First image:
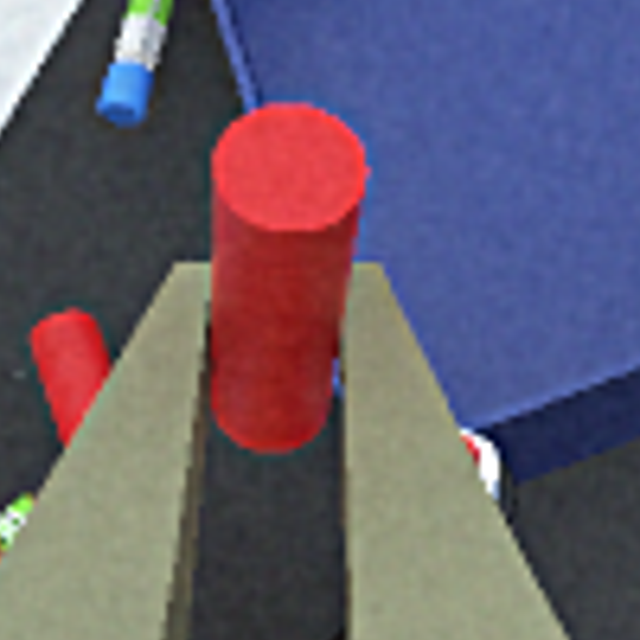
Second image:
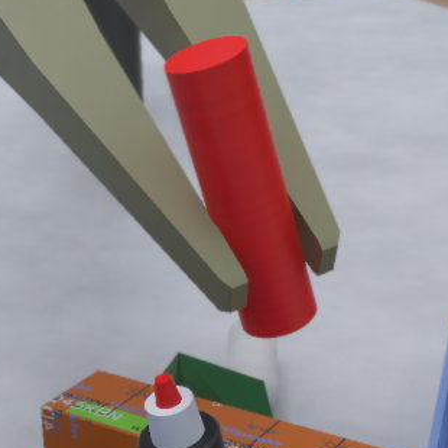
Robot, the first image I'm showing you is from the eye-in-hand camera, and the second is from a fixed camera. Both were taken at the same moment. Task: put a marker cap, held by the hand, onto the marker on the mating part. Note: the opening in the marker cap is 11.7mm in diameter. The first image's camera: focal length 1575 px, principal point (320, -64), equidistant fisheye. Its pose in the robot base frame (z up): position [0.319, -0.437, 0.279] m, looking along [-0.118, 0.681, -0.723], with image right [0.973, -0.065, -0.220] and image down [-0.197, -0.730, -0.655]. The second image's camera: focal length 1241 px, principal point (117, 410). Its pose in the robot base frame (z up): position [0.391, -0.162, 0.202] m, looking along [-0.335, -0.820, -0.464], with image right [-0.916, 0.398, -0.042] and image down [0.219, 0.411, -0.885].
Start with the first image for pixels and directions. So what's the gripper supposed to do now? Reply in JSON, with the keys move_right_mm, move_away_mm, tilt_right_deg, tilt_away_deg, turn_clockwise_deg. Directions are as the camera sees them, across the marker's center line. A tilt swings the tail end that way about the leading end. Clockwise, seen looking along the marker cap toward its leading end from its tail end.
{"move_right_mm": 24.5, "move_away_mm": -1.6, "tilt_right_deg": -3, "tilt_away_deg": 3, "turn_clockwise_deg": 0}
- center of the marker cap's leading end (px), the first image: (270, 399)
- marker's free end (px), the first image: (464, 446)
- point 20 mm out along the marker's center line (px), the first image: (481, 368)
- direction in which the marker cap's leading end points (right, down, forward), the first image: [-0.06, 0.67, 0.74]
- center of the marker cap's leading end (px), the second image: (279, 317)
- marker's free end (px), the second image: (162, 378)
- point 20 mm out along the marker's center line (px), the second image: (137, 289)
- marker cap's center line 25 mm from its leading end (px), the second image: (246, 200)
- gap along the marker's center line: 4.7 mm
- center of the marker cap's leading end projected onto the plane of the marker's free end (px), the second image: (283, 338)
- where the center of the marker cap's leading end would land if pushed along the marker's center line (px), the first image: (270, 417)
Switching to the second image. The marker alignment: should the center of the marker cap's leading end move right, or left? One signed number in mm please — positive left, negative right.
24.3
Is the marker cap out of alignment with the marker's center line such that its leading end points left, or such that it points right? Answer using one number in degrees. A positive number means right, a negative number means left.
3.4
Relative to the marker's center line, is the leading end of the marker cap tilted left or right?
right
